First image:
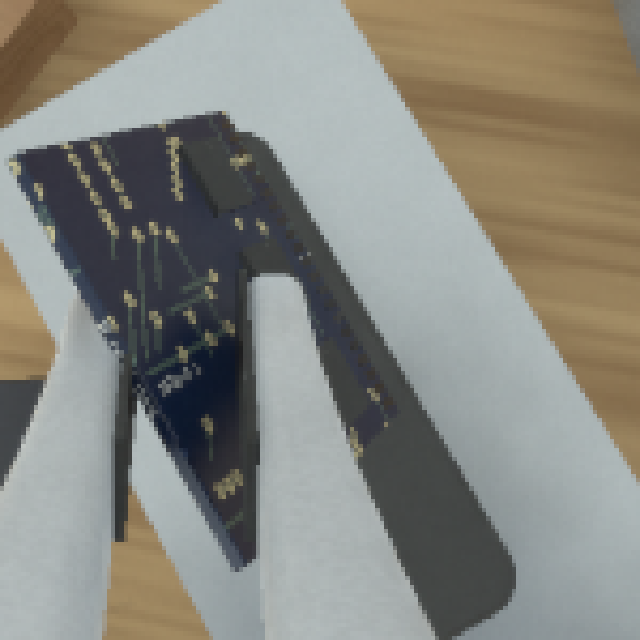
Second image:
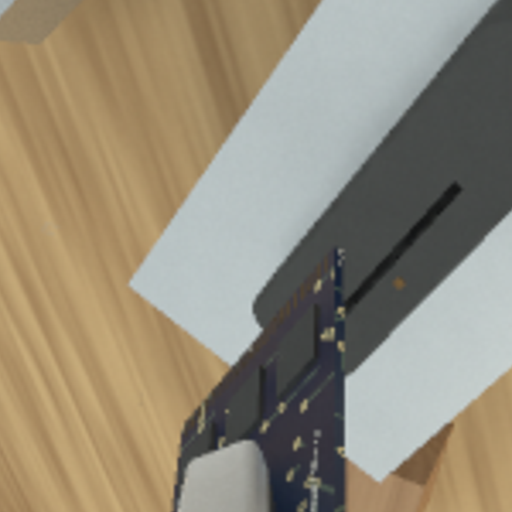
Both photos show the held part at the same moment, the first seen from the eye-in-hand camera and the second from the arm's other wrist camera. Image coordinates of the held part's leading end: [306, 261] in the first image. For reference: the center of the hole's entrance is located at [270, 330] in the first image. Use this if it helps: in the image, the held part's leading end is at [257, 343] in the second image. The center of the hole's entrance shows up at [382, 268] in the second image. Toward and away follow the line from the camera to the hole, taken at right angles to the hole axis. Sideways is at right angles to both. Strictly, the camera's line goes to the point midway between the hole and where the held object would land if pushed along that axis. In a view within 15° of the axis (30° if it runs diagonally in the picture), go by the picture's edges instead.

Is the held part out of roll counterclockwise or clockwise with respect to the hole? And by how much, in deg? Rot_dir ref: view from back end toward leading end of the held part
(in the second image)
Clockwise, 1°

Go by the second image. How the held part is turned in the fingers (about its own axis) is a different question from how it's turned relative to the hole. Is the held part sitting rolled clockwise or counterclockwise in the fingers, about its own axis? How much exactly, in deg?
Counterclockwise, 33°
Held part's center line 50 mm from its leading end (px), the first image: [145, 347]
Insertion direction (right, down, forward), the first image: [0.13, 0.20, 0.97]
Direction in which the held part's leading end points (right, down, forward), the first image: [0.37, -0.08, 0.93]
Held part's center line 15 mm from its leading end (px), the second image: [252, 412]
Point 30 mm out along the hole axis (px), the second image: [319, 367]
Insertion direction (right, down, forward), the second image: [0.39, -0.57, 0.72]
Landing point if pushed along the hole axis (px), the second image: [332, 238]
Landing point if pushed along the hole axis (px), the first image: [322, 286]
